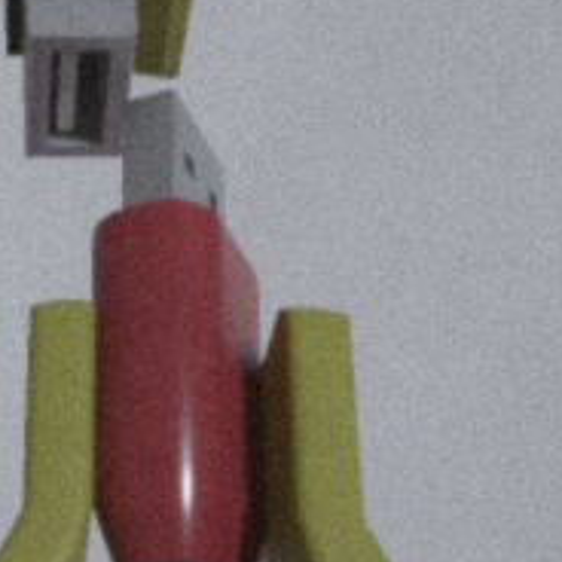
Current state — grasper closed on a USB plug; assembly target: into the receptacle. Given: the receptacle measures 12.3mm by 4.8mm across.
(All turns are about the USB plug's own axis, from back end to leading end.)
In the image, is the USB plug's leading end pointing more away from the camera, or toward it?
Away
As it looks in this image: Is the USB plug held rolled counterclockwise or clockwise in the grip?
Counterclockwise
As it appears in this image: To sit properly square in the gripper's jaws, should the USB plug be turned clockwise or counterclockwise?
Clockwise
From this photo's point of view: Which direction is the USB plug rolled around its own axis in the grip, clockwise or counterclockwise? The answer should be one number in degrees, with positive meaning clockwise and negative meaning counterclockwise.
-27
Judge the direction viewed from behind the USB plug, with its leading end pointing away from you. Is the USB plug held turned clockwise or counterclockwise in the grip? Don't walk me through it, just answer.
Counterclockwise
